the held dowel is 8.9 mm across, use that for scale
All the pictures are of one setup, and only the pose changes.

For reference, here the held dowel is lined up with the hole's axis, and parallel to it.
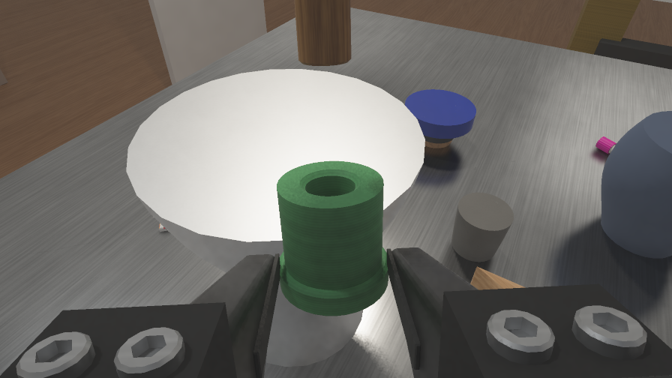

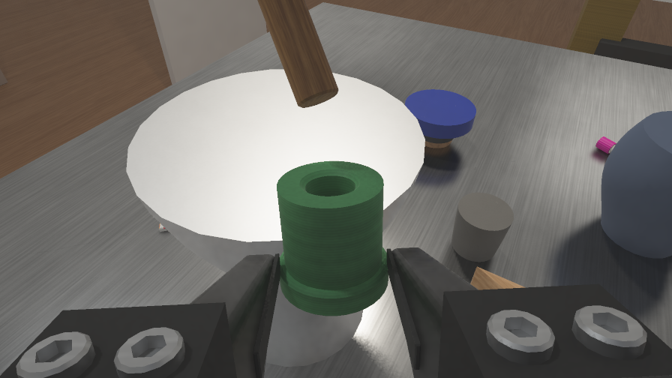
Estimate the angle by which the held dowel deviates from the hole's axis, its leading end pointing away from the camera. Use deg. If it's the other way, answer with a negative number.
-26
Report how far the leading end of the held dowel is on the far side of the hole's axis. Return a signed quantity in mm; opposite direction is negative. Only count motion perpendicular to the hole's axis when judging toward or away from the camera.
10.6
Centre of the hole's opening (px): (330, 181)
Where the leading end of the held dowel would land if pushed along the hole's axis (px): (322, 161)
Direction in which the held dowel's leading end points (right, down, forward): [0.36, 0.93, 0.02]
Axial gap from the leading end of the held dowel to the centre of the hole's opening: 13.4 mm

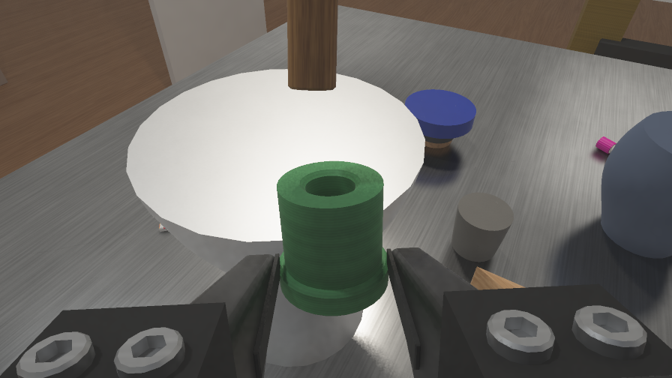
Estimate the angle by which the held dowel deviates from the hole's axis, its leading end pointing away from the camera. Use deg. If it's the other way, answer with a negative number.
-9
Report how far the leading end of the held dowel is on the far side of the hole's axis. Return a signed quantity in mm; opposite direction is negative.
5.0
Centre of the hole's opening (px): (330, 181)
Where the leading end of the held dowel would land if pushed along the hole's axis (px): (316, 171)
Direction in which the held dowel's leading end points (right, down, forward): [-0.03, 0.95, 0.31]
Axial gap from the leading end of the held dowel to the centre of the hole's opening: 17.0 mm

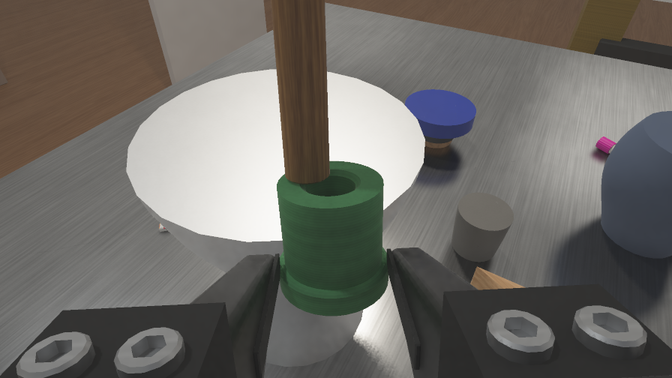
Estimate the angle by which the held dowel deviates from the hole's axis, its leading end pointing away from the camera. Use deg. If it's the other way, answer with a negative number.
-1
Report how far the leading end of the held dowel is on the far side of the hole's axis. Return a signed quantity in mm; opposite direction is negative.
2.8
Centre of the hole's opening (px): (330, 181)
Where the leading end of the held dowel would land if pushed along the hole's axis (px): (307, 177)
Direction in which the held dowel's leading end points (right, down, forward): [0.02, 0.90, 0.44]
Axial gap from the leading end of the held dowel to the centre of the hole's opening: 0.2 mm

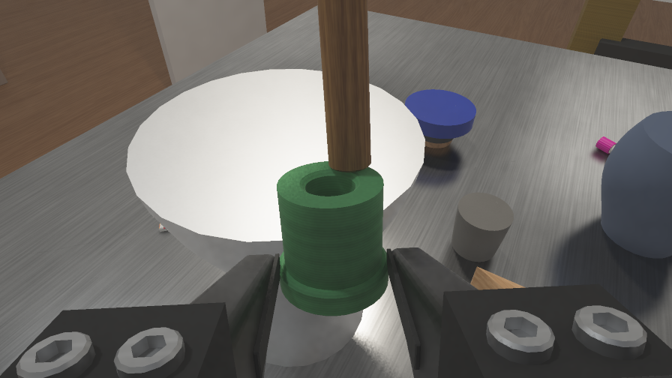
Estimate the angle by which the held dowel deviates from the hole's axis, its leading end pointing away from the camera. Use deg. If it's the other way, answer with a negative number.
-3
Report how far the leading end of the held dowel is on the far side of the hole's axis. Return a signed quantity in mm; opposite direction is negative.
7.0
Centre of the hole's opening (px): (330, 181)
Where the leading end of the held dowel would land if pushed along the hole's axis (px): (350, 166)
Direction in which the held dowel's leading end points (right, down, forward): [0.05, 0.91, 0.41]
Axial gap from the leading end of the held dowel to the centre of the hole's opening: 0.4 mm

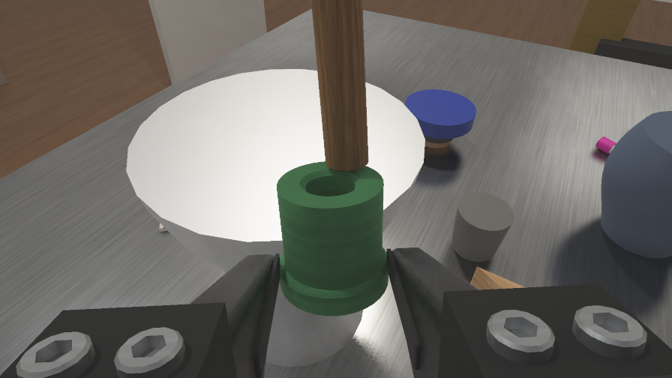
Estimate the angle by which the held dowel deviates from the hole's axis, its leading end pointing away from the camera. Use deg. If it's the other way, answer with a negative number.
-1
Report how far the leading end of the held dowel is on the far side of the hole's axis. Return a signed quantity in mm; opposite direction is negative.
6.2
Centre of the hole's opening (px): (330, 181)
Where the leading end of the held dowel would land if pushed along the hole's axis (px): (347, 168)
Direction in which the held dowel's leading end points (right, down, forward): [0.07, 0.90, 0.44]
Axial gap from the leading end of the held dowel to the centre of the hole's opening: 1.0 mm

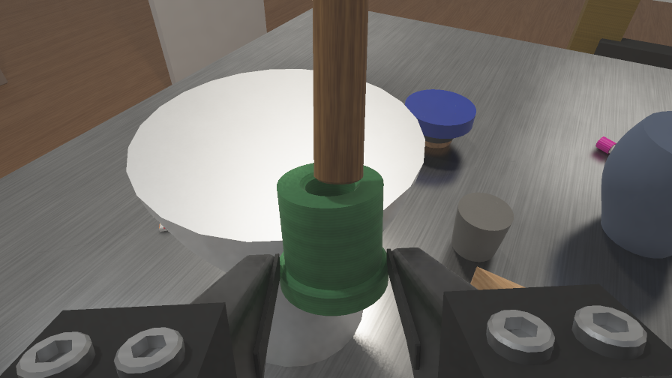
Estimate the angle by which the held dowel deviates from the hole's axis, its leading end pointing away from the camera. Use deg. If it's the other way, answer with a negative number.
-9
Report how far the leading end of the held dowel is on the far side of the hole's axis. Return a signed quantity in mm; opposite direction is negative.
-4.7
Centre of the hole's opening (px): (330, 181)
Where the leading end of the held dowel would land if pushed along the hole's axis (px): (338, 192)
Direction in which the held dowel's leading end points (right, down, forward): [-0.01, 0.95, 0.31]
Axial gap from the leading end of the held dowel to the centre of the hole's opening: 3.0 mm

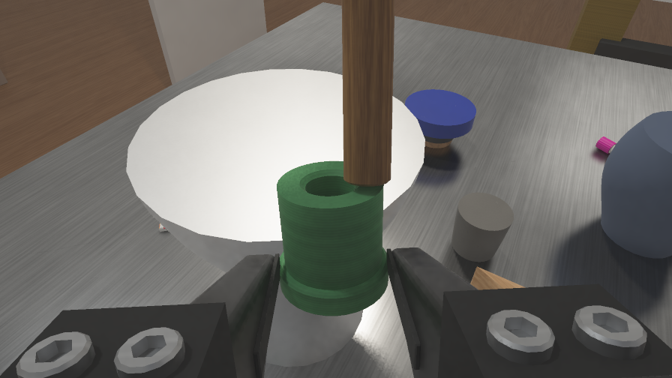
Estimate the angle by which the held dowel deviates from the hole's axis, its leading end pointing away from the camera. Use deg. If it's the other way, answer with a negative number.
-11
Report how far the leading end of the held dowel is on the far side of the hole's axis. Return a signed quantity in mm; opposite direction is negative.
-1.7
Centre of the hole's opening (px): (330, 181)
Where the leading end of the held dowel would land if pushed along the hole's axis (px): (367, 185)
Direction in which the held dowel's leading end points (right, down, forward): [0.01, 0.96, 0.27]
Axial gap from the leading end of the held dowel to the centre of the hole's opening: 0.9 mm
